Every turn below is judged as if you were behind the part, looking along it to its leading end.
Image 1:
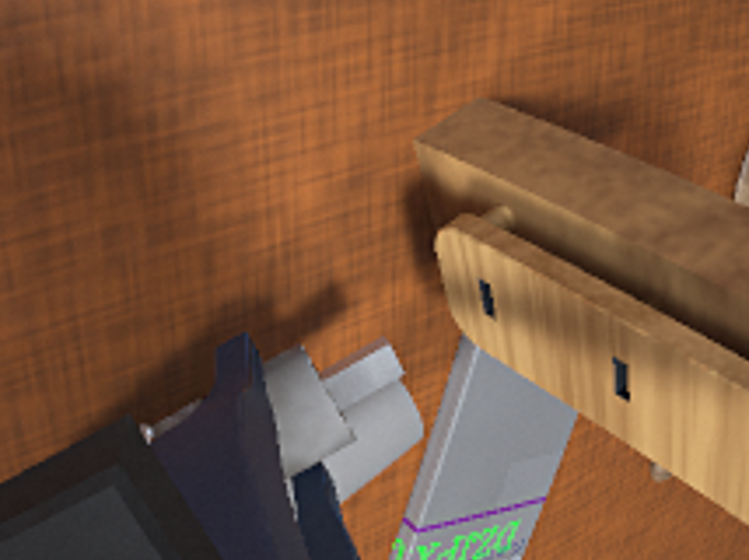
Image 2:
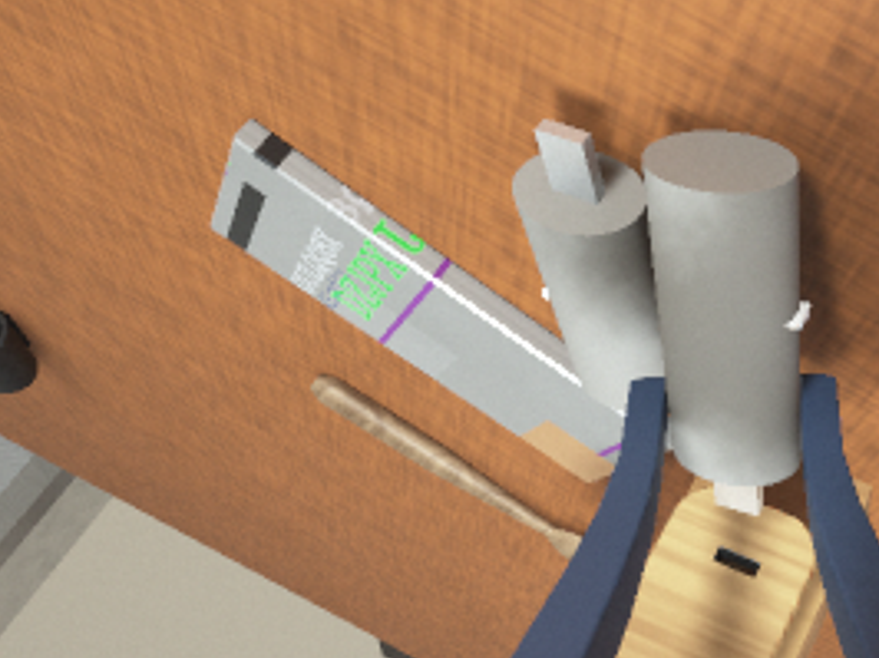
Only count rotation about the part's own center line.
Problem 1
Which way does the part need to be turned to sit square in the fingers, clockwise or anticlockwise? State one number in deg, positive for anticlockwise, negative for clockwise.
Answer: 23
